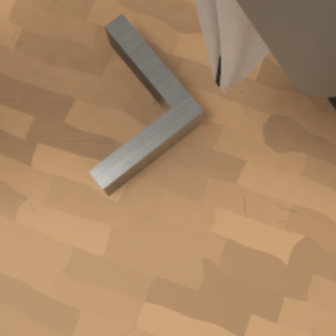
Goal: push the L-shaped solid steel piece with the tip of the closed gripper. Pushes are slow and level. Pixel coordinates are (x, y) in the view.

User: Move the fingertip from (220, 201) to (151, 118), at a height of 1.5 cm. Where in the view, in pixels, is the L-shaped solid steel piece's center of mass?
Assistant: (147, 109)

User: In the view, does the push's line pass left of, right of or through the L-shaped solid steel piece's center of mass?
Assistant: Through it

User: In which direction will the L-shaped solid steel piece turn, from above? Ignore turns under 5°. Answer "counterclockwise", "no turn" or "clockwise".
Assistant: no turn
